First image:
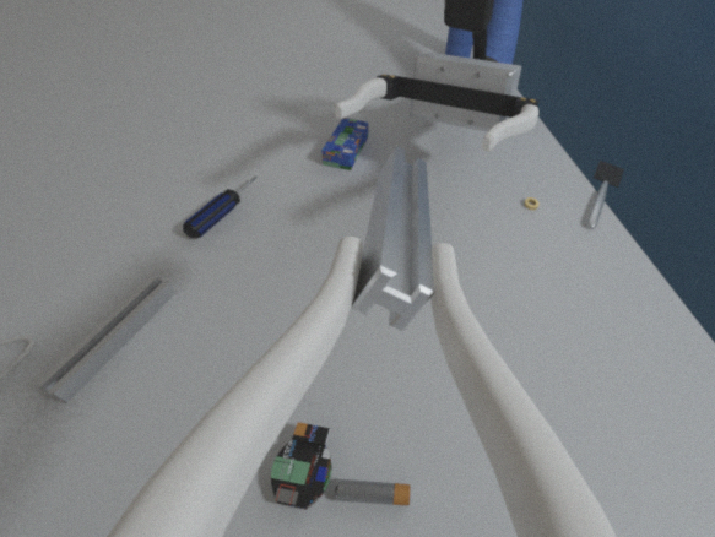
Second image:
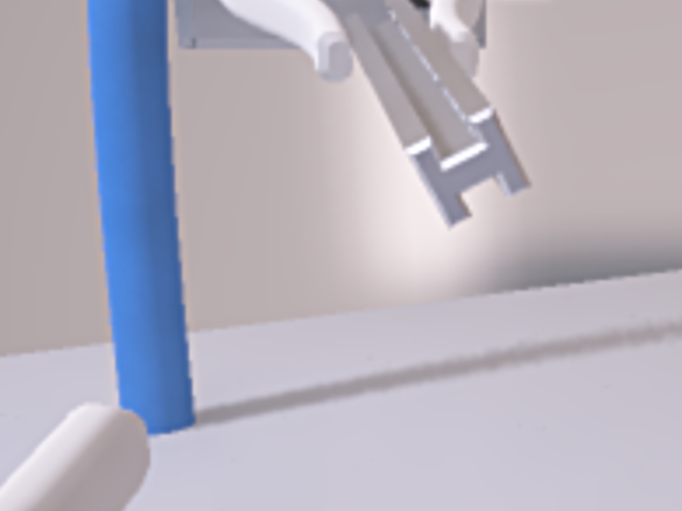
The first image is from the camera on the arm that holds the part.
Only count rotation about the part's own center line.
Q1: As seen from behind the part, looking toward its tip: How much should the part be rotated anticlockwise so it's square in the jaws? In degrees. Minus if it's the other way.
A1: 26

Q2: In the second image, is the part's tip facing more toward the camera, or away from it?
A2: toward
